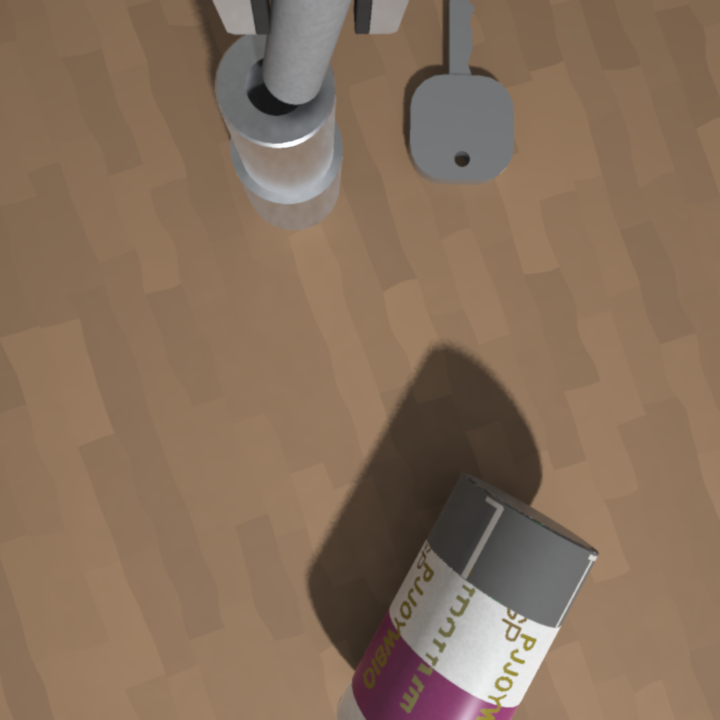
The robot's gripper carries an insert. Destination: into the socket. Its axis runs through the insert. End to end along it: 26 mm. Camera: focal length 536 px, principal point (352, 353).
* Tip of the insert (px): (292, 74)
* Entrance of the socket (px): (275, 85)
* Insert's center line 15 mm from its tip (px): (307, 12)
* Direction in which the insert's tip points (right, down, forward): [-0.24, 0.02, 0.97]
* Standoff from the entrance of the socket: 3.0 mm
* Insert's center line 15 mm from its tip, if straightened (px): (285, 13)
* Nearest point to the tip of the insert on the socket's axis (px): (273, 76)
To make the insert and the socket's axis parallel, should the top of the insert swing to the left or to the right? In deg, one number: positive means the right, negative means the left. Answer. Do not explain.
-11
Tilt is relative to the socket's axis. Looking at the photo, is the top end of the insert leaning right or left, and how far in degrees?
Right, 11°
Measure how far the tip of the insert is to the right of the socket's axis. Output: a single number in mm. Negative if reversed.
+2.9
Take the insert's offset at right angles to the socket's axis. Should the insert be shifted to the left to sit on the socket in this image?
Yes
